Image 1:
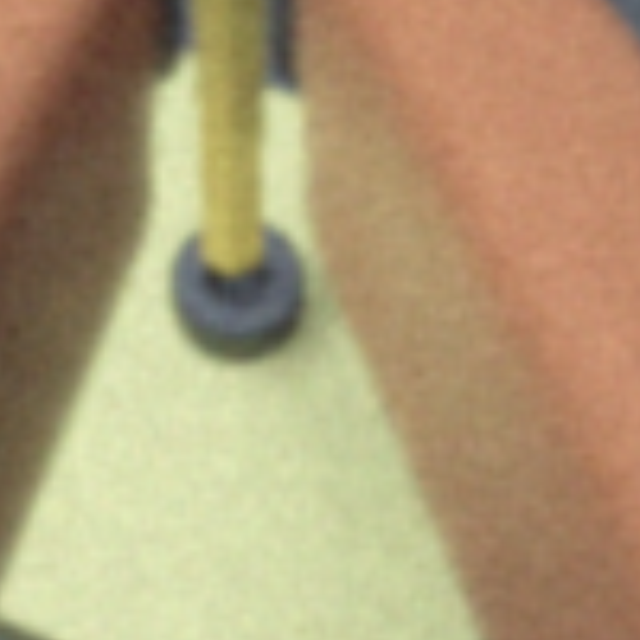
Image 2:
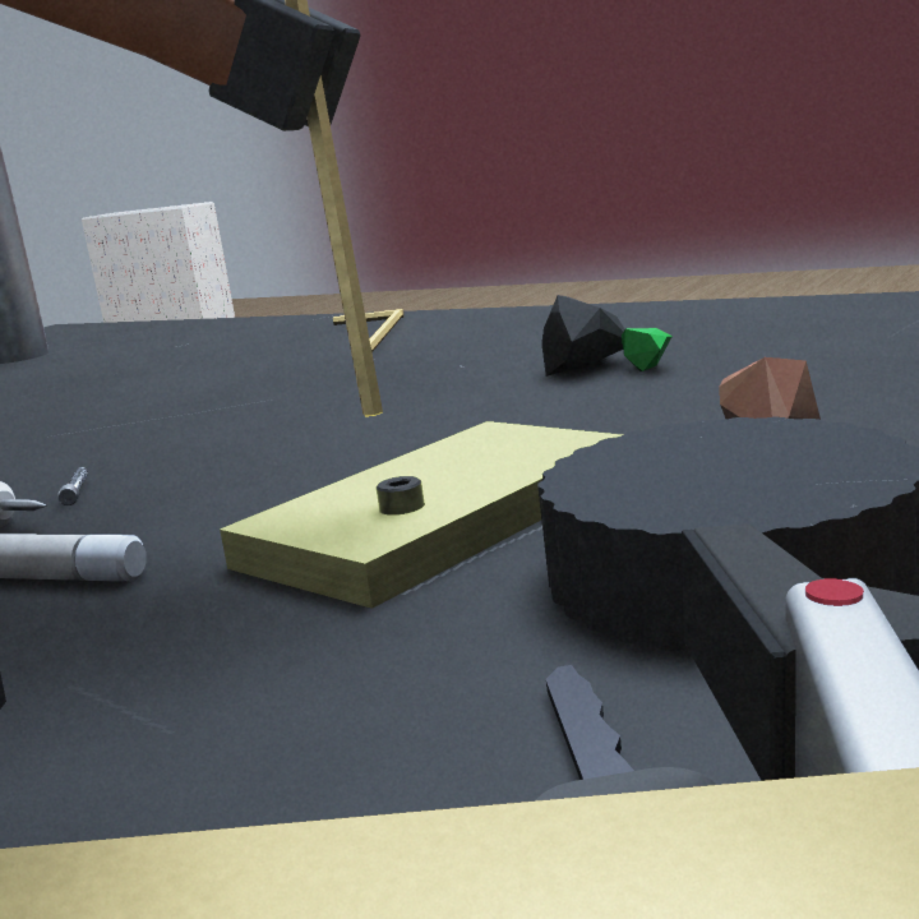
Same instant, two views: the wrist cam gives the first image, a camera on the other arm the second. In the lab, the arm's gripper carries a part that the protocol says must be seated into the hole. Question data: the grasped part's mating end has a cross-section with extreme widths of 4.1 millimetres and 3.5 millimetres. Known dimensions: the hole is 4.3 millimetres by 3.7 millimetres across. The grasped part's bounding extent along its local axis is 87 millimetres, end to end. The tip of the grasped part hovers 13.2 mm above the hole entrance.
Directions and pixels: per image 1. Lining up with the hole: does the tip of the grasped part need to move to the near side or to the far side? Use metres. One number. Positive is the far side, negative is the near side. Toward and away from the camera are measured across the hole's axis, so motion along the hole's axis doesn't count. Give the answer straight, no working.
0.003
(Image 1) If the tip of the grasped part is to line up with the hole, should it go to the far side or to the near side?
far side
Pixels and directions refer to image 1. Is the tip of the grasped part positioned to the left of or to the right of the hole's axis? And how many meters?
0.000 m
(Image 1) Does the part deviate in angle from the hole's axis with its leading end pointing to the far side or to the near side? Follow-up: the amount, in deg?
far side, 2 deg
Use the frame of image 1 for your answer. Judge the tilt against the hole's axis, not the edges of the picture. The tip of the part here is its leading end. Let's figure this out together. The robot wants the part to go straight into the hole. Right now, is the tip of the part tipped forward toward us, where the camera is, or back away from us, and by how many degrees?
Back away from us, 2 degrees.
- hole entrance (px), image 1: (237, 275)
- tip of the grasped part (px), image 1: (232, 243)
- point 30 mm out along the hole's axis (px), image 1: (241, 74)
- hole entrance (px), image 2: (398, 482)
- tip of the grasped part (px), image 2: (373, 414)
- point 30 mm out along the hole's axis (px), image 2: (374, 322)
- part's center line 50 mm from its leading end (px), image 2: (320, 134)
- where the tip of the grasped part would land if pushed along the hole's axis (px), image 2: (383, 482)
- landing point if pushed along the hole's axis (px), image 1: (231, 321)
